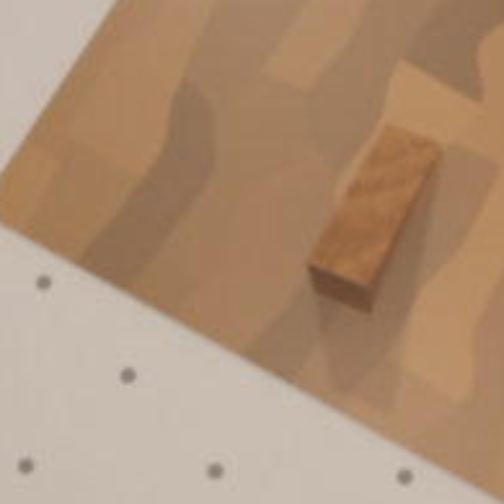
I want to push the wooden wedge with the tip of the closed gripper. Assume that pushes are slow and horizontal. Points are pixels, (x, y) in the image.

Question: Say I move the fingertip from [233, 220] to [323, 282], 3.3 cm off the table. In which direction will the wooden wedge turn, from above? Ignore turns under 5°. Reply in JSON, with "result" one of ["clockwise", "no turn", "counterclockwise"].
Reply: {"result": "counterclockwise"}
